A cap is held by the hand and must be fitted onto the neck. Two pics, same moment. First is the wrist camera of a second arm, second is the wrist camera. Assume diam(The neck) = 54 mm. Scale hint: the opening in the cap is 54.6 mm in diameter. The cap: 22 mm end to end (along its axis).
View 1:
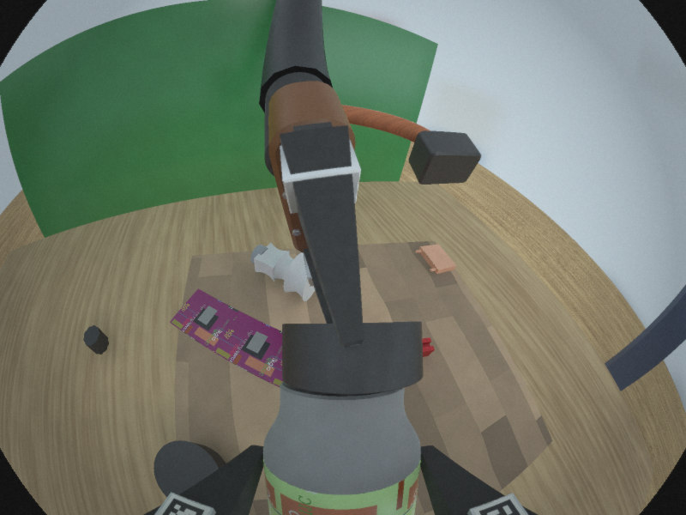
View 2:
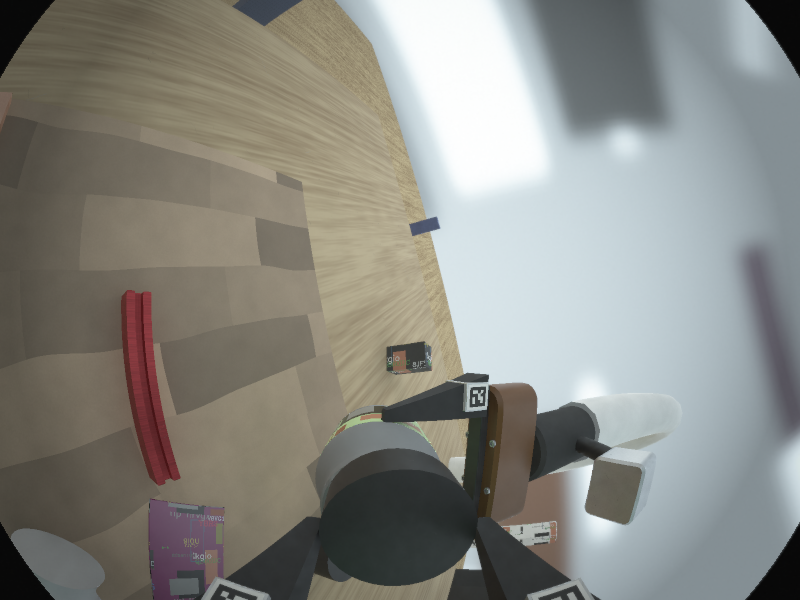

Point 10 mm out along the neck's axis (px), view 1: (341, 361)
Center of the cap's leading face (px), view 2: (394, 507)
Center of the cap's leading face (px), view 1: (352, 377)
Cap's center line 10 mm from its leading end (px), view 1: (352, 354)

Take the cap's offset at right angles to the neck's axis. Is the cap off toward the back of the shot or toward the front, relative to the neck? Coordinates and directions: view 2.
Toward the front

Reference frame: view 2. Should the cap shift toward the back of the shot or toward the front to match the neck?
Toward the back
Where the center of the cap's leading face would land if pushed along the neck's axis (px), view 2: (393, 503)
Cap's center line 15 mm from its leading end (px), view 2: (398, 525)

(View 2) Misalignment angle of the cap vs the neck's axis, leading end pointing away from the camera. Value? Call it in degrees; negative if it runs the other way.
-0.7

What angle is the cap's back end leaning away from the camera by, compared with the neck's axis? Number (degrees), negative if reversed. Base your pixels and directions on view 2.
0.7
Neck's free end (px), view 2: (380, 511)

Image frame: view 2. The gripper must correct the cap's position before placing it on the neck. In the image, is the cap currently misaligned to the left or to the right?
To the right
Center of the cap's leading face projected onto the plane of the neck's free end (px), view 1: (352, 385)
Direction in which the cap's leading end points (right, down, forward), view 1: [0.01, 0.96, -0.30]

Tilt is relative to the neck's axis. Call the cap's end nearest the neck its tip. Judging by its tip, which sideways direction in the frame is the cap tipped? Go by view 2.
Left

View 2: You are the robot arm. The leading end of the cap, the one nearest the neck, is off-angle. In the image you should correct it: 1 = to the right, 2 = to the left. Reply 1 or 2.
1
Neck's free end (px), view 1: (341, 383)
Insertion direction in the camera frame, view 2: [-0.08, 0.19, 0.98]
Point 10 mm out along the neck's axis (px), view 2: (381, 522)

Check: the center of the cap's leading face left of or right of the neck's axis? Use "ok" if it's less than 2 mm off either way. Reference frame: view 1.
Right

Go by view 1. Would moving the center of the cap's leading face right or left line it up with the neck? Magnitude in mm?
4.5 mm left
